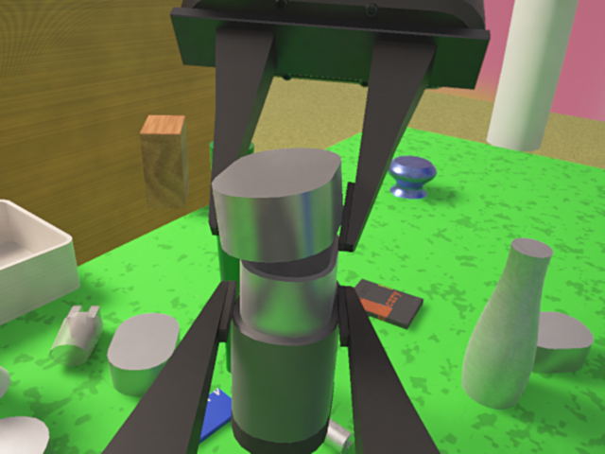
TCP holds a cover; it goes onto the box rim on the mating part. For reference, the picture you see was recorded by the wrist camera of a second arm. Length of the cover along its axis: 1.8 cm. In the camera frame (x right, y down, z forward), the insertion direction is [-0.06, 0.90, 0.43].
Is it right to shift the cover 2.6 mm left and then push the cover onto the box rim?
No. That move goes the wrong way. Swing the cover's back end 7° right, pivoting on its leading end. Twist it 4° counterclockwise, as seen from its back end. Move the cover 2.6 mm right. Then push it straight on.

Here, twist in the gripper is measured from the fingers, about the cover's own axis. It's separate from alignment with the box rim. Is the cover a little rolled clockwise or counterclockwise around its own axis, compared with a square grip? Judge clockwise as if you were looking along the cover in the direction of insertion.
Clockwise
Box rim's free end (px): (292, 247)
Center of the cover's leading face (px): (285, 227)
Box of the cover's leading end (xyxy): [221, 200, 343, 262]
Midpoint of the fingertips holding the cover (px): (280, 239)
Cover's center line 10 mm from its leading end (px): (282, 196)
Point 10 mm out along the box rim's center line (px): (294, 217)
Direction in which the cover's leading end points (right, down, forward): [0.07, 0.91, 0.41]
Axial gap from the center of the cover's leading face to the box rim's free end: 6.5 mm
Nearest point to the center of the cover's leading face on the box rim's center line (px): (293, 228)
